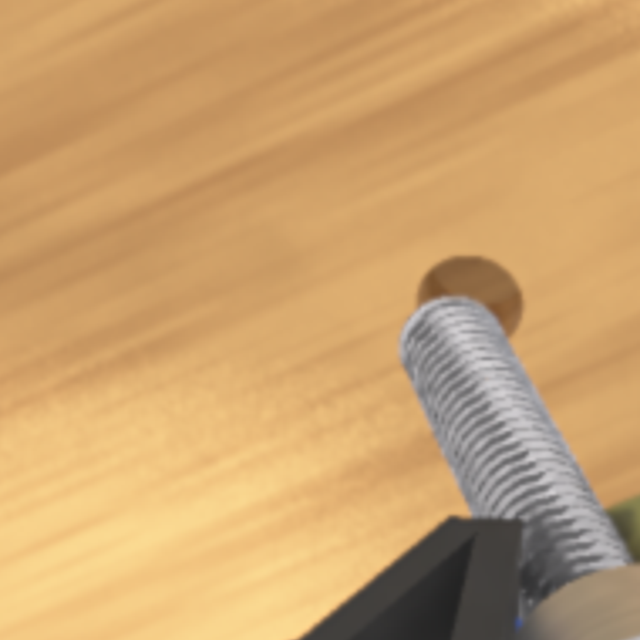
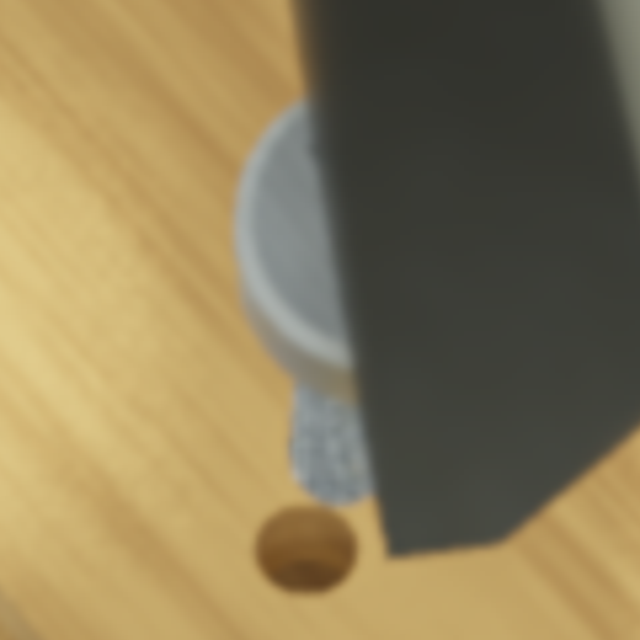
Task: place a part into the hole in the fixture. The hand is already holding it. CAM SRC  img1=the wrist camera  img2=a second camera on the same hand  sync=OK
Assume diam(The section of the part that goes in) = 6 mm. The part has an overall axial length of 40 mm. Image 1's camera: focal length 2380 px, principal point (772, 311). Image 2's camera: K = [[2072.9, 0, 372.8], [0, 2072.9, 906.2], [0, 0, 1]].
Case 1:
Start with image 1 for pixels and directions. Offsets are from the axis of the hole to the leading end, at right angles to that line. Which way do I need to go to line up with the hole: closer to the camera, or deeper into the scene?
Deeper into the scene.

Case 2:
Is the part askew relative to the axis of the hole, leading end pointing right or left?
left

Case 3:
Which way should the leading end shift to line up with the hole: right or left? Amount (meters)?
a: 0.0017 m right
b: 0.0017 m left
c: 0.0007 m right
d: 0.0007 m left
c
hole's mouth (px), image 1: (469, 304)
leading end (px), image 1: (448, 340)
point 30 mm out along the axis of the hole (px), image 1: (404, 558)
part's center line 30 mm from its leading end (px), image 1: (594, 625)
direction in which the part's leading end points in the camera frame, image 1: [-0.34, -0.42, 0.84]
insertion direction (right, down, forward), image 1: [-0.01, -0.42, 0.91]
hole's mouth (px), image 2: (306, 549)
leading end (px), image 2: (339, 457)
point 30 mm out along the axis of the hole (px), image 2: (299, 235)
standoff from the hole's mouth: 0.0095 m
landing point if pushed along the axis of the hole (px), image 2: (339, 541)
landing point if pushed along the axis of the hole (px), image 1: (466, 272)
